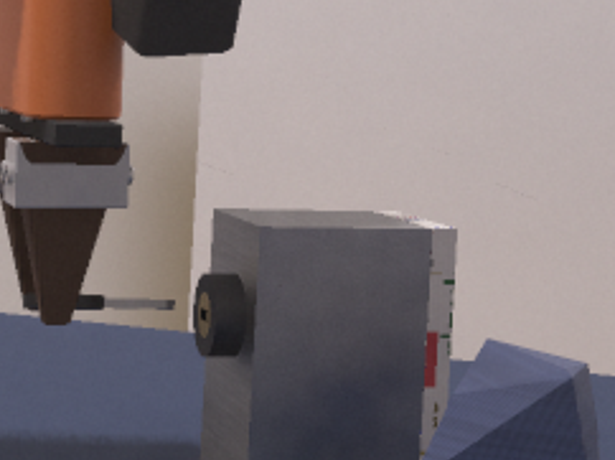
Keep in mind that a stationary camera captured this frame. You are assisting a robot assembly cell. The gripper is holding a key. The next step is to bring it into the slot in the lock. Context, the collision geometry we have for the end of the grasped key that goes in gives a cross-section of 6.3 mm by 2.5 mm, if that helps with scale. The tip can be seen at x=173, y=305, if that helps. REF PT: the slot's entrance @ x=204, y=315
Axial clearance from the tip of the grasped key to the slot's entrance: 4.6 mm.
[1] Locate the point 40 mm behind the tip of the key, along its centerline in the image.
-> x=28, y=301

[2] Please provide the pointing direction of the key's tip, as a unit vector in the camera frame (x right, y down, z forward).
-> [0.94, 0.07, 0.34]

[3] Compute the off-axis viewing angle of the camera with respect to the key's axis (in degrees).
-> 76.5 degrees

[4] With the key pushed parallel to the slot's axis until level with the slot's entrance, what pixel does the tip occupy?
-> x=189, y=305

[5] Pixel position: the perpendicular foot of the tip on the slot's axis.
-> x=187, y=315

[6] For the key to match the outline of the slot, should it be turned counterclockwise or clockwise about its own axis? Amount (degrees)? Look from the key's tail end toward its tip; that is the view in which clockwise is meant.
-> Hard to tell from this view: probably between 33.0 degrees clockwise and 19.0 degrees counterclockwise. A closer look or another angle would help.

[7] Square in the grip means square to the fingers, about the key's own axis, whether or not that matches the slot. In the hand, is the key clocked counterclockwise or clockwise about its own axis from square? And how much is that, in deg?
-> Unclear from this view: probably between 1.0 degrees counterclockwise and 53.0 degrees counterclockwise. A closer look or another angle would help.

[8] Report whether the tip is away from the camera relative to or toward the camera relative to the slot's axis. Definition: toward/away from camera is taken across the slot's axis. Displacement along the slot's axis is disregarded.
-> Away

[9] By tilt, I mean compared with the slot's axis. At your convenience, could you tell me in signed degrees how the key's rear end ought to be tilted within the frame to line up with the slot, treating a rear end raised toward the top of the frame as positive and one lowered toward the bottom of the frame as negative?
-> -1.5°

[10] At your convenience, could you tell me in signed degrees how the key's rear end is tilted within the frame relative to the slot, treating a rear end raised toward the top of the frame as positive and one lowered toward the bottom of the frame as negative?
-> +1.5°

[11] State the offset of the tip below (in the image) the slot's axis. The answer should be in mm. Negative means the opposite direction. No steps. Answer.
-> -2.7

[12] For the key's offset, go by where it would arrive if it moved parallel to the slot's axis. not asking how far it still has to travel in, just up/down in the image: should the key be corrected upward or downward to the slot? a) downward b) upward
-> a
